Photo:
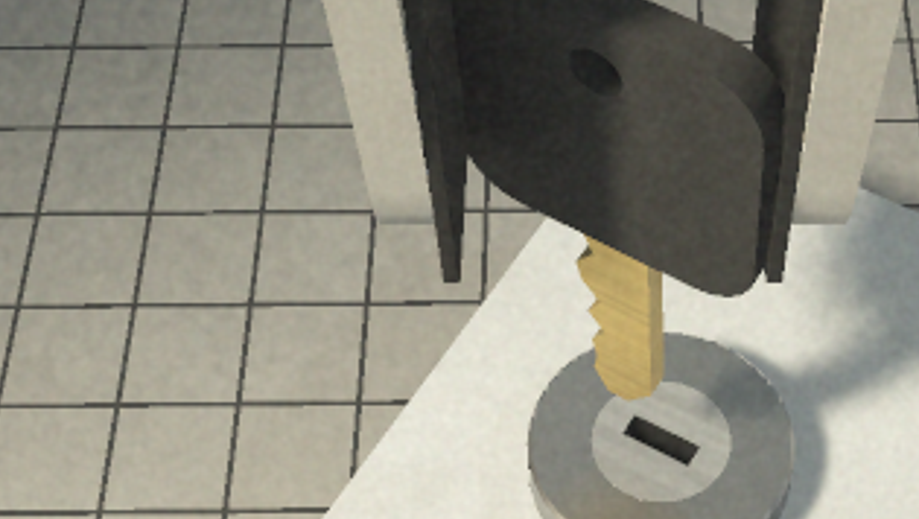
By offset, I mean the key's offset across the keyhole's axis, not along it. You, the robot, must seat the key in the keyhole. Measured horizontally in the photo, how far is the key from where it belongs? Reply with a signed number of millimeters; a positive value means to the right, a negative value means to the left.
-3.3 mm
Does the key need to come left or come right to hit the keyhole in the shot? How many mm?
Right, 3.3 mm
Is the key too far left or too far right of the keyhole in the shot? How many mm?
Left, 3.3 mm
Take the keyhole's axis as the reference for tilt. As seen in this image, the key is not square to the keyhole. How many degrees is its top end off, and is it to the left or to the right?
2 degrees, to the left
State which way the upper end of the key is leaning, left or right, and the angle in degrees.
Left, 2 degrees
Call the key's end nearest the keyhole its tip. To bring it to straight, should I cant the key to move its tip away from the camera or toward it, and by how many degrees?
Tip toward the camera, 2°
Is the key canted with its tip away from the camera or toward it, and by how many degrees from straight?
Tip away from the camera, 2°
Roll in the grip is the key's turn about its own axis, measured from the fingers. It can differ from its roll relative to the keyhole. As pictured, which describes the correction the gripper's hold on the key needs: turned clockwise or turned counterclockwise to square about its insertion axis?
It needs to be turned counterclockwise.
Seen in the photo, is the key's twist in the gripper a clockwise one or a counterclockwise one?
It's a clockwise twist.
